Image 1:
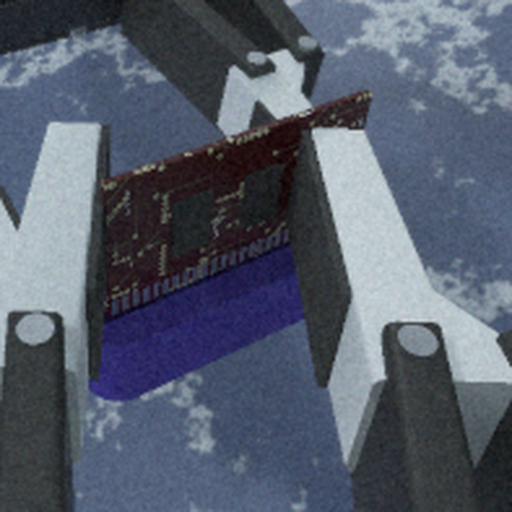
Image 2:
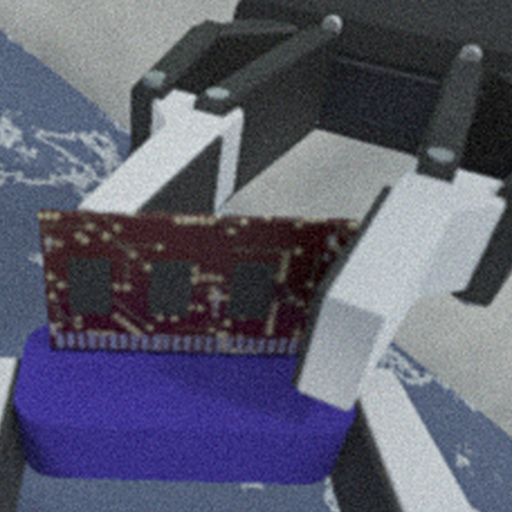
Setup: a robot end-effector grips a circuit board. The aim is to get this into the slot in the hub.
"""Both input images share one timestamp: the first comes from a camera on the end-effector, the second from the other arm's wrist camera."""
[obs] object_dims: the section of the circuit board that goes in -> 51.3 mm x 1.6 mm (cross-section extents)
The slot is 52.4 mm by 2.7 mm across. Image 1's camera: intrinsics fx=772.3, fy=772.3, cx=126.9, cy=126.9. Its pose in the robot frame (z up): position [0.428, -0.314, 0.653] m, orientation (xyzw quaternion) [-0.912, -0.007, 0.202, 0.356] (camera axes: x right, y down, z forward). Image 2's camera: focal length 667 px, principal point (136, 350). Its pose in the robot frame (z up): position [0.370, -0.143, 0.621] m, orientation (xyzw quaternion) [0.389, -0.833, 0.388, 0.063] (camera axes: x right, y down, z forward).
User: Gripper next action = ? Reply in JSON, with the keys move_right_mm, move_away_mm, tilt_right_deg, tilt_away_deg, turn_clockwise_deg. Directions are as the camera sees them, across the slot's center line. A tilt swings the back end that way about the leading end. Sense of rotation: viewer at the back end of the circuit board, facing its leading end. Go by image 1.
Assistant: {"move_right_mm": -0.4, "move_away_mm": -0.3, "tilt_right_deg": 0, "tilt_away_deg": 0, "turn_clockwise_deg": 0}
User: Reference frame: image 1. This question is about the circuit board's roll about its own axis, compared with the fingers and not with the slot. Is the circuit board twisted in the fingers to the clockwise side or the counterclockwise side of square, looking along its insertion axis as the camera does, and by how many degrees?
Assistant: the counterclockwise side, 30 degrees
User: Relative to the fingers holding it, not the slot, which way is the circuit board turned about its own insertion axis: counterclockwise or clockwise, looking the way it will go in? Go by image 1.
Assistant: Counterclockwise
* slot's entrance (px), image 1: (228, 265)
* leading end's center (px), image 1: (231, 262)
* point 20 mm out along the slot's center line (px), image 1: (237, 183)
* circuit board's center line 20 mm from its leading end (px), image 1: (240, 180)
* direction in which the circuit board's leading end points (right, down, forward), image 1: [0.00, 0.79, 0.61]
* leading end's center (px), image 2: (184, 348)
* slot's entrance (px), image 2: (186, 350)
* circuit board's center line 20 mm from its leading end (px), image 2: (193, 266)
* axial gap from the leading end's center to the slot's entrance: 0.4 mm
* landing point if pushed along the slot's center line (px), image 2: (184, 350)
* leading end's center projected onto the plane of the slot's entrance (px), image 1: (230, 264)
